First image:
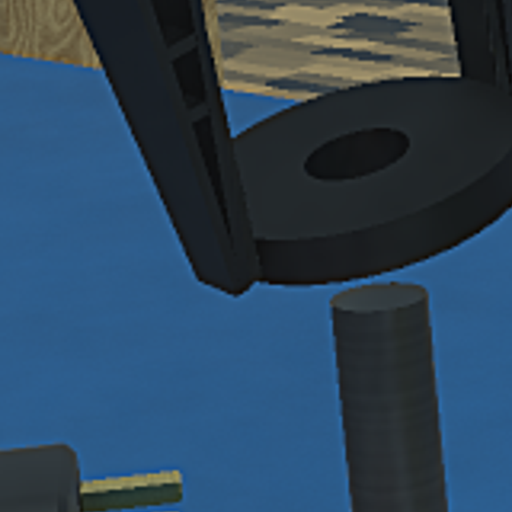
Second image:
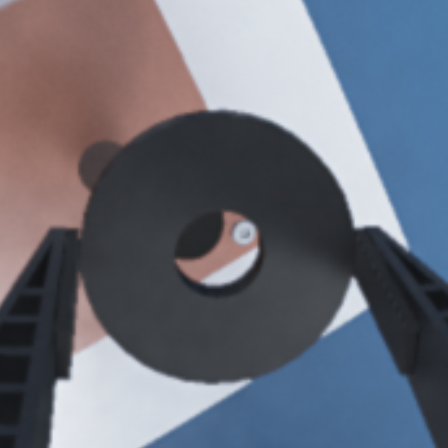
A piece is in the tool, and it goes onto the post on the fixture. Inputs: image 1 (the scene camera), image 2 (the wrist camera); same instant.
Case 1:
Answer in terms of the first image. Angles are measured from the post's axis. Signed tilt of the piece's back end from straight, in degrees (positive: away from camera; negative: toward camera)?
-11°
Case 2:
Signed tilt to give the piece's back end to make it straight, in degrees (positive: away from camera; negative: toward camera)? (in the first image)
+11°
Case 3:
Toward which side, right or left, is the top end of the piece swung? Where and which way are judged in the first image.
left
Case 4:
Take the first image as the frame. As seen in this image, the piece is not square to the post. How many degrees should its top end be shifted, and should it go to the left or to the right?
9 degrees, to the right
